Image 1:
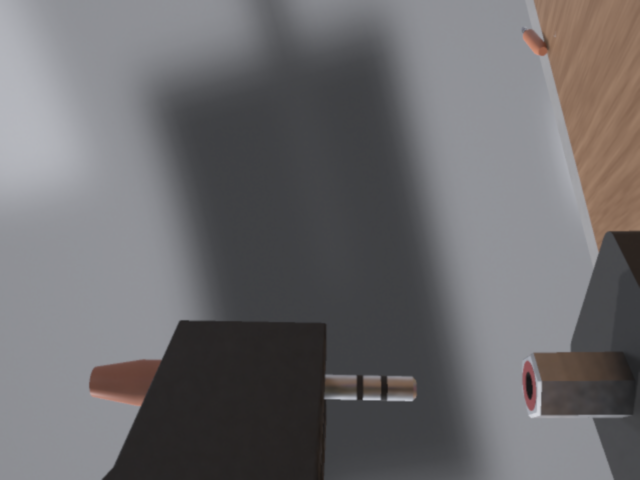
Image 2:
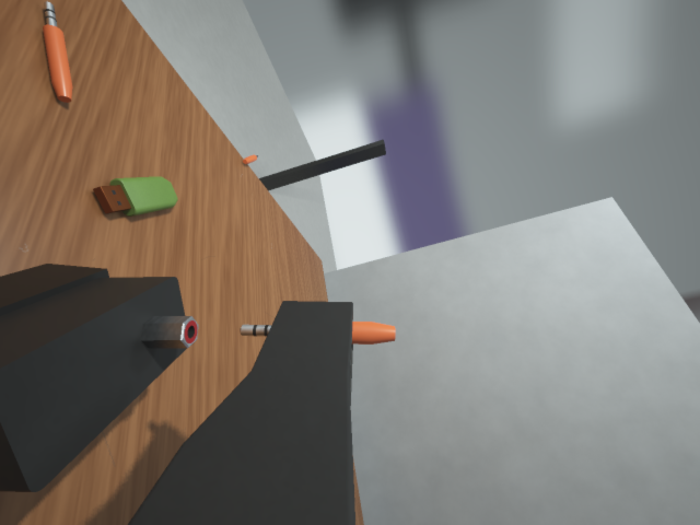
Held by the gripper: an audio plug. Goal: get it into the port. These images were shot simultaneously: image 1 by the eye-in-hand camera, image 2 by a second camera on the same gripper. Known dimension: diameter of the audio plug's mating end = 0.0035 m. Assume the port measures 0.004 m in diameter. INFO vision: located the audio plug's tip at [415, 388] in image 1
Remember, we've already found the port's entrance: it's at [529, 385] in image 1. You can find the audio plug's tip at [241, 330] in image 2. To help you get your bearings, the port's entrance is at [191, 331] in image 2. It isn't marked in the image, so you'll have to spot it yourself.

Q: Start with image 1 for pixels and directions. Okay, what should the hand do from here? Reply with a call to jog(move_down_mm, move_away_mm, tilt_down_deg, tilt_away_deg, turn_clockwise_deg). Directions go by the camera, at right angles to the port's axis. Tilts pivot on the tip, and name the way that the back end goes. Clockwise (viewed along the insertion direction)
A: jog(-0.3, -0.4, 2, 1, 0)
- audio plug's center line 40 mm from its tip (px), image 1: [145, 382]
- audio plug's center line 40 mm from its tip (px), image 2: [369, 333]
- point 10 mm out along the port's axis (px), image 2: [221, 331]
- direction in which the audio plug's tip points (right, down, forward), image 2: [-1.00, -0.01, 0.04]
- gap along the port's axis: 16.3 mm
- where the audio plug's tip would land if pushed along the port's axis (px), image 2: [190, 330]
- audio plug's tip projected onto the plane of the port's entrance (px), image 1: [528, 387]
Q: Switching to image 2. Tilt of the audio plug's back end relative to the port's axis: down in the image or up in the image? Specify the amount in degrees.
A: down, 2°
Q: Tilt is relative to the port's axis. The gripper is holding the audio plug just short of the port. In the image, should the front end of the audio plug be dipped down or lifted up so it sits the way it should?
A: down
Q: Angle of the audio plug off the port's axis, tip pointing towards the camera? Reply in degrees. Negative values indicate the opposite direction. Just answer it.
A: +1
